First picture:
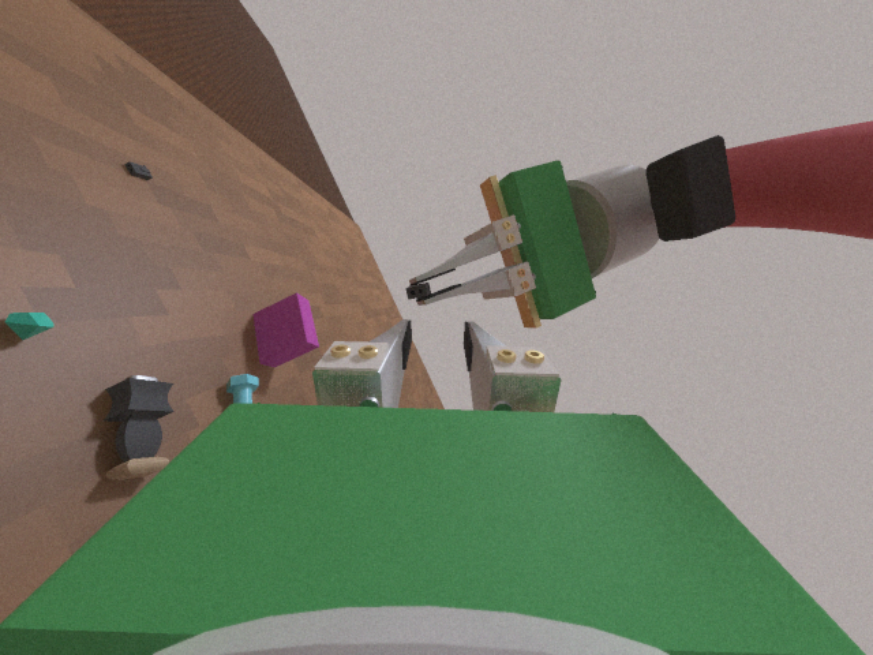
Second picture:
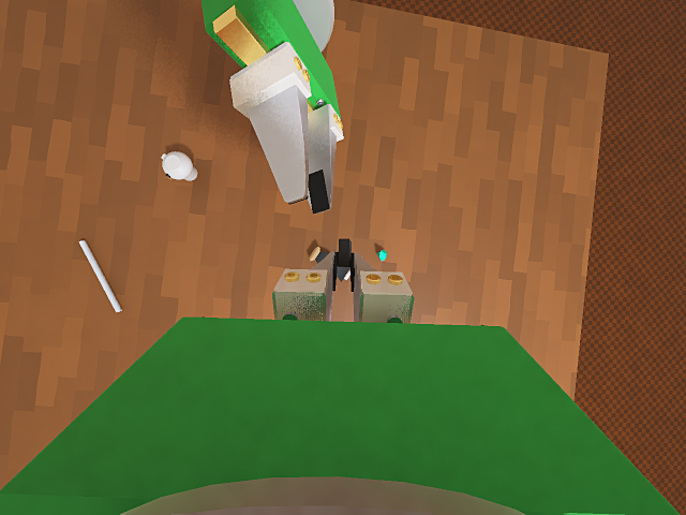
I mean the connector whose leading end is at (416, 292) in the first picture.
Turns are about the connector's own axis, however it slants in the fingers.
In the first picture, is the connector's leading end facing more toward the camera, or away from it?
Toward

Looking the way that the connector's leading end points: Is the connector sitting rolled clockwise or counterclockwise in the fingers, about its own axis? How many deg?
Counterclockwise, 8°
